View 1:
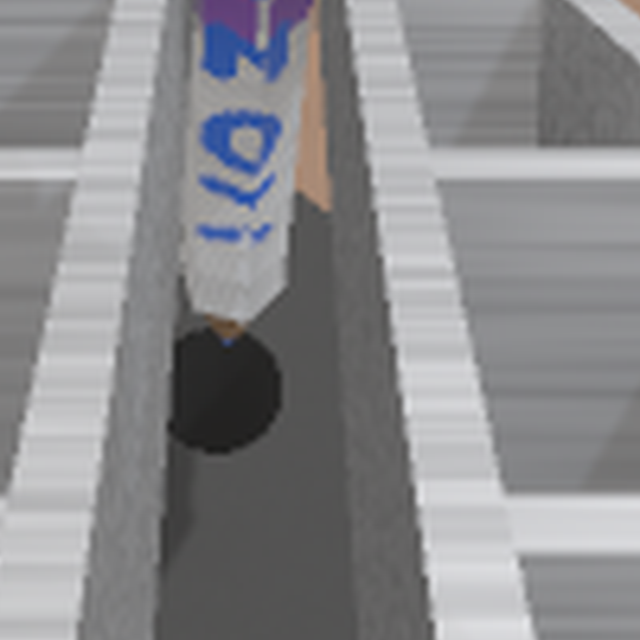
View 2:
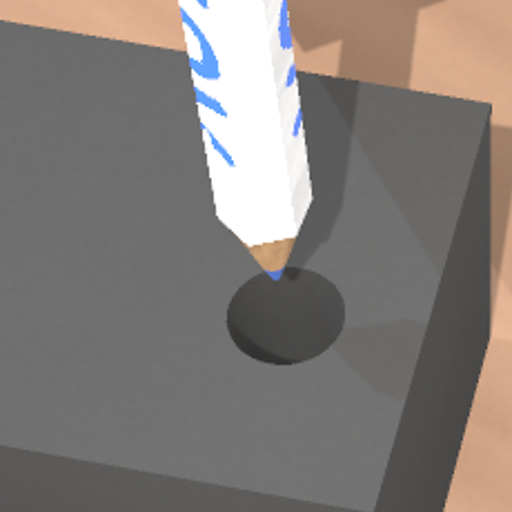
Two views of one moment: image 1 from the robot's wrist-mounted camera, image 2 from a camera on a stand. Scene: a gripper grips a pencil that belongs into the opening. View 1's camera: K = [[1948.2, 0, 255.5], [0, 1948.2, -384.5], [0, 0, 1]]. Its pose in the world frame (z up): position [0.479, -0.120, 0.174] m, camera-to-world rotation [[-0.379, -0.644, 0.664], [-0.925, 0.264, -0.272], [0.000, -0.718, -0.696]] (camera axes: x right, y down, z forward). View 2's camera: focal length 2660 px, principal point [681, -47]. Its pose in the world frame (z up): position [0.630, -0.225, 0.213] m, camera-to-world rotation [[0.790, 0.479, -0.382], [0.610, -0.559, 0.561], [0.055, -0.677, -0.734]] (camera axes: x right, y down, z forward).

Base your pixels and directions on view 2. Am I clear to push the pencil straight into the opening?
Yes. It's lined up and straight, so push it straight in.
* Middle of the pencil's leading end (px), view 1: [227, 339]
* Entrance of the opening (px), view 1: [218, 388]
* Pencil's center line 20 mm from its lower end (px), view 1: [237, 189]
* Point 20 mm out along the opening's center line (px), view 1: [213, 253]
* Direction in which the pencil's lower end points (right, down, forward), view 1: [-0.04, 0.73, 0.68]
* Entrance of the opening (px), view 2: [286, 315]
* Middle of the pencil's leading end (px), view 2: [275, 276]
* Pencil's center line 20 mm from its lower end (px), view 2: [251, 121]
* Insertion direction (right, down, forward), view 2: [-0.06, 0.68, 0.73]
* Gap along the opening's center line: 0.65 cm
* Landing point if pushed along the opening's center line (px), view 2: [280, 324]
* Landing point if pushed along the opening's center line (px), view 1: [228, 380]
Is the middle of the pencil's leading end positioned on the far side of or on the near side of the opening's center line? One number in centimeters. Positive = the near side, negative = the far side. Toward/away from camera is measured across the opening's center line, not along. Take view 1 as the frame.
-0.05
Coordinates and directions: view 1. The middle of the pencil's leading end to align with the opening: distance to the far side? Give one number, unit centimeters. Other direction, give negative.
-0.05
